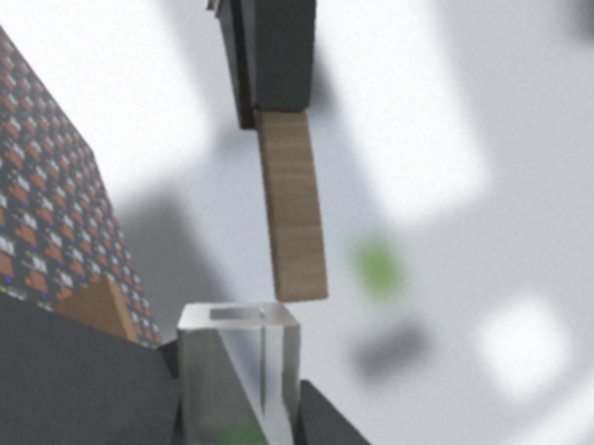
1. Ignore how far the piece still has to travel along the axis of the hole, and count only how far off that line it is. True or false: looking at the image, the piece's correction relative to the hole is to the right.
False

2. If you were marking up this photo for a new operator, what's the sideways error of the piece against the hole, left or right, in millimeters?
Right, 15.9 mm

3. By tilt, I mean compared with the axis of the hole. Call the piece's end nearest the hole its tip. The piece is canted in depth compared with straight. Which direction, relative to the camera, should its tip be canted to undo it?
Away from the camera

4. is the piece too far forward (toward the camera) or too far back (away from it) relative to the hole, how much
too far back, 8.2 mm

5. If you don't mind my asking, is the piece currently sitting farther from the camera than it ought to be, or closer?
farther

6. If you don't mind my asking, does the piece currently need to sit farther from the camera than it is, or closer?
closer

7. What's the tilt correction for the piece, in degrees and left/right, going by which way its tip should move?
5.6° left
